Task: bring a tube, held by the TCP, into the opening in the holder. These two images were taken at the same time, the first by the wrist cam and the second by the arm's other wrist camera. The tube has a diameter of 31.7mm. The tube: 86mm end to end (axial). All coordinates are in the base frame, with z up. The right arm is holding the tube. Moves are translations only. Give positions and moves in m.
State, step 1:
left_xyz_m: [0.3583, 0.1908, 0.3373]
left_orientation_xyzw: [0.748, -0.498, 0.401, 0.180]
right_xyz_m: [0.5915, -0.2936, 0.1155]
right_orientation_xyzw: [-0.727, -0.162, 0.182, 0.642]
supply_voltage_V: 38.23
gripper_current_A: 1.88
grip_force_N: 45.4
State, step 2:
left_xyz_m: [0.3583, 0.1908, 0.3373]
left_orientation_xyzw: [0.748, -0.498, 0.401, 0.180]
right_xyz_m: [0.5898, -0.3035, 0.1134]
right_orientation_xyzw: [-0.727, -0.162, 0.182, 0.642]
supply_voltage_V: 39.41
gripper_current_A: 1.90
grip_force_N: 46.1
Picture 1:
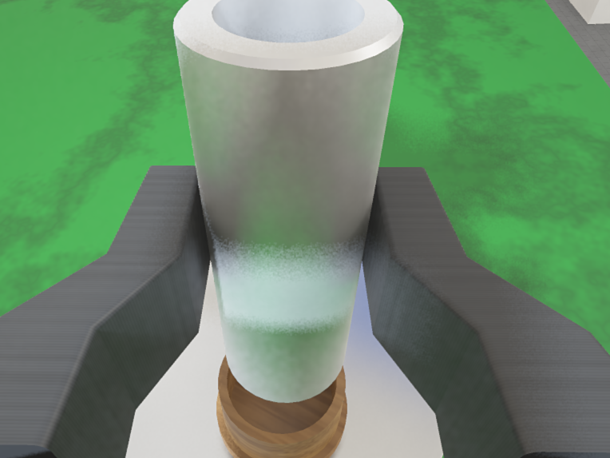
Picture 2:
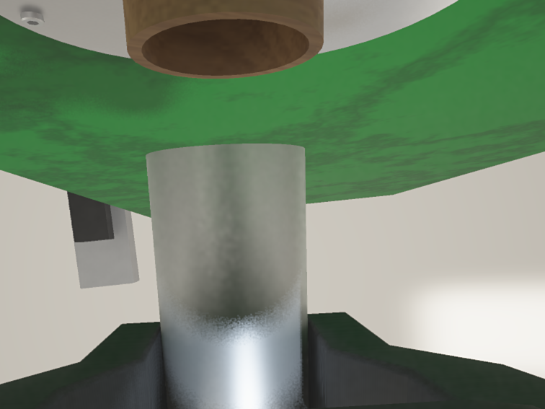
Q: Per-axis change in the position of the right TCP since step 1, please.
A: [-0.0017, -0.0099, -0.0021]

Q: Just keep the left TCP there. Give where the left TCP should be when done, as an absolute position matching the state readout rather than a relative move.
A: [0.3583, 0.1908, 0.3373]
